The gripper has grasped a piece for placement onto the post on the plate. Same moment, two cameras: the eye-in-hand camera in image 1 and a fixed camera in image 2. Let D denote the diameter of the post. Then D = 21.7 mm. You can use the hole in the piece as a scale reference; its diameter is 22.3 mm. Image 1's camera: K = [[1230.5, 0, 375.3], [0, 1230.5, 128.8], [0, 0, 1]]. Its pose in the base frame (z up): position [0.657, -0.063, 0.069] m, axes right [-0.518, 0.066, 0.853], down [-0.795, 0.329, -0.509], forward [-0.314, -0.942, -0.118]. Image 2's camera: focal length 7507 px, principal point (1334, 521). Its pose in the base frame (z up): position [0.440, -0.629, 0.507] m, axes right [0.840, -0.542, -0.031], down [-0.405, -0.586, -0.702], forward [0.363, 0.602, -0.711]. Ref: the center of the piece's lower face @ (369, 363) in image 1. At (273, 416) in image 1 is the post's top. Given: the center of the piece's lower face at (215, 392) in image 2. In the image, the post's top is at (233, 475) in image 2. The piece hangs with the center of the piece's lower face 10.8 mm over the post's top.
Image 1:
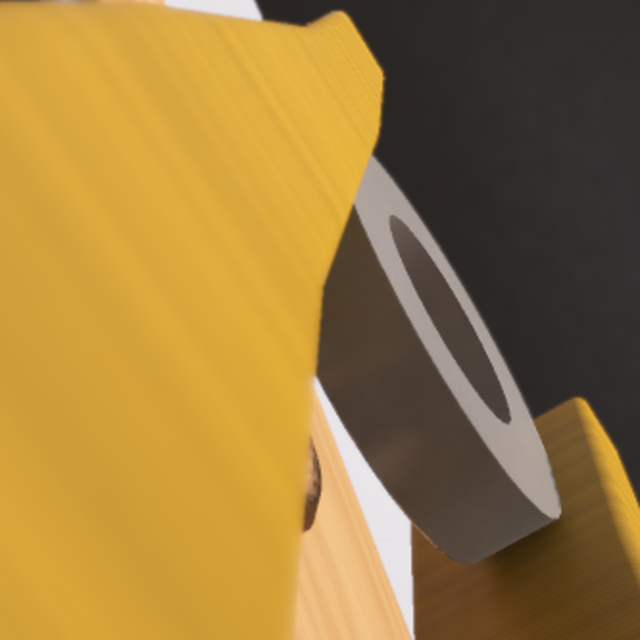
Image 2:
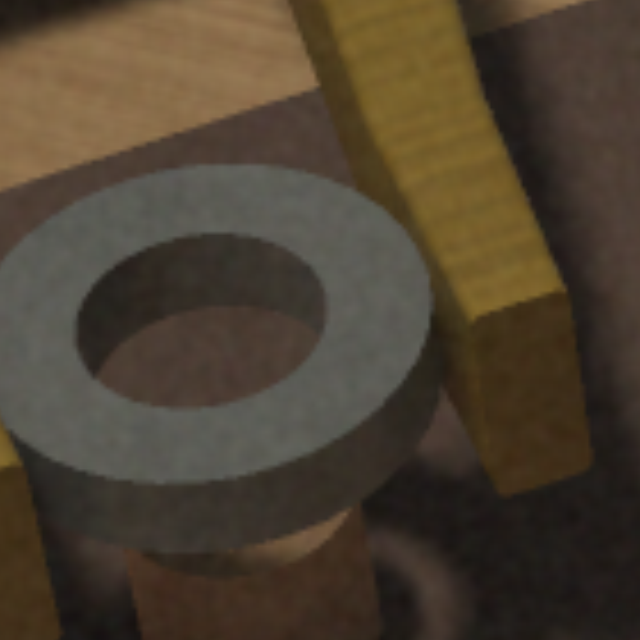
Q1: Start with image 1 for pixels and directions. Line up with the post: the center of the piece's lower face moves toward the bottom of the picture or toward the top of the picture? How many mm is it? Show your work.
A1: Leading end at (369, 363), post at (273, 416)
Gap along the axis ≈ 10.8 mm
Pushed straight on, it lands at (274, 417)
Its miss has a component of 1.4 px toward the bottom of the picture
Scale that way ≈ 10.54 px/mm
Offset = 1.4 / 10.54 = 0.1 mm
So: 0.1 mm up

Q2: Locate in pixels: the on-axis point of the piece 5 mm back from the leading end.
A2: (414, 337)

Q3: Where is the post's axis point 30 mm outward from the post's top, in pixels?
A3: (544, 261)

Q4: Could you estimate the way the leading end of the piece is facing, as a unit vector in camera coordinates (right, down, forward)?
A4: [-0.85, 0.51, 0.12]

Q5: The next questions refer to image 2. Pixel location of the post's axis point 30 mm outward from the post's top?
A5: (186, 232)

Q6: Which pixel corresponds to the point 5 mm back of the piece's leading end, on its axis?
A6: (207, 351)

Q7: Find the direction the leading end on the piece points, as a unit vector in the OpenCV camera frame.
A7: [0.03, 0.70, 0.71]

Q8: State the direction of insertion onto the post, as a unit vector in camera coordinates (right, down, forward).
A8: [0.03, 0.70, 0.71]

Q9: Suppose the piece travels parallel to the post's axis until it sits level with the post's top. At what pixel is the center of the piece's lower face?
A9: (231, 477)

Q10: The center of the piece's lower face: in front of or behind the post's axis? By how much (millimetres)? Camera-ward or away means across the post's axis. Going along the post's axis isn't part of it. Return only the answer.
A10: 0.2 mm in front
